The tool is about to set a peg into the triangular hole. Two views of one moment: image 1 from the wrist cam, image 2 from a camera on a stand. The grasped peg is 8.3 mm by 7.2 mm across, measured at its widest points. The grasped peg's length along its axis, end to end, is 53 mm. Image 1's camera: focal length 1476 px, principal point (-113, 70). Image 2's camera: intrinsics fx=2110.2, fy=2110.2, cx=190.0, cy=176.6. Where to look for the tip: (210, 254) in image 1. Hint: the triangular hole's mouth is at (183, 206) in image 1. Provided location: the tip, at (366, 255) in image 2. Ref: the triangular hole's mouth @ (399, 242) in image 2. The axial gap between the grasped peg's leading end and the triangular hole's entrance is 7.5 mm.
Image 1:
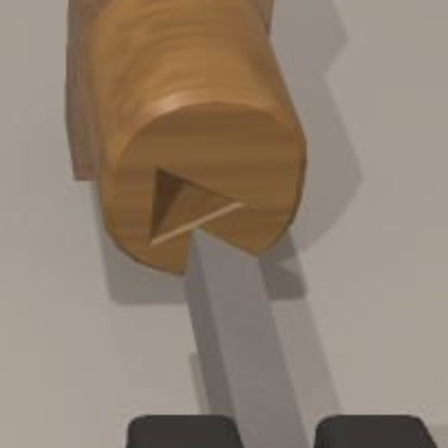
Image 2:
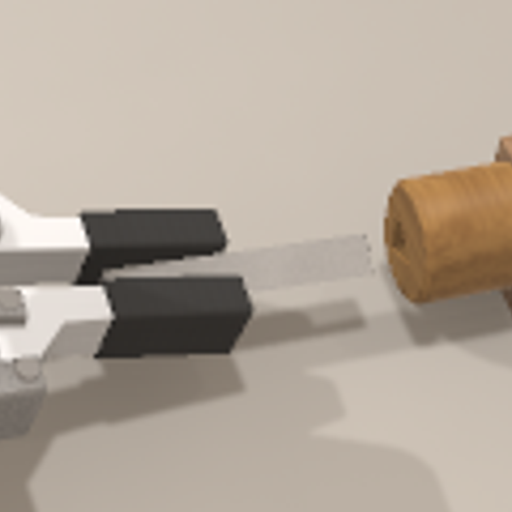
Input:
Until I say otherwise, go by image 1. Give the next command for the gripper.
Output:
Tilt the peg's back end 2.3° away from the viewer, pivoting on its tip. Twist it 2.6° anticlockwise, as seen from its back end. Move the peg 1.6 mm to the left and 0.5 mm toward the viewer. Then slide it straight in.
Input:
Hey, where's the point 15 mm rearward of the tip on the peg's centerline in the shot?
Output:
(234, 357)
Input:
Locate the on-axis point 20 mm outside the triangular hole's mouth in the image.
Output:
(216, 341)
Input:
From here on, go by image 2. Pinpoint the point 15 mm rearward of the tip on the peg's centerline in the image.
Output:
(293, 266)
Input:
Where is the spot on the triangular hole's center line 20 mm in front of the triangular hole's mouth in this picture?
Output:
(303, 260)
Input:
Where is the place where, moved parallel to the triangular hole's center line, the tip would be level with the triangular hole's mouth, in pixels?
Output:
(401, 248)
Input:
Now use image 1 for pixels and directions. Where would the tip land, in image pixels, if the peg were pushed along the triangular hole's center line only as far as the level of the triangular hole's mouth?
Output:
(198, 206)
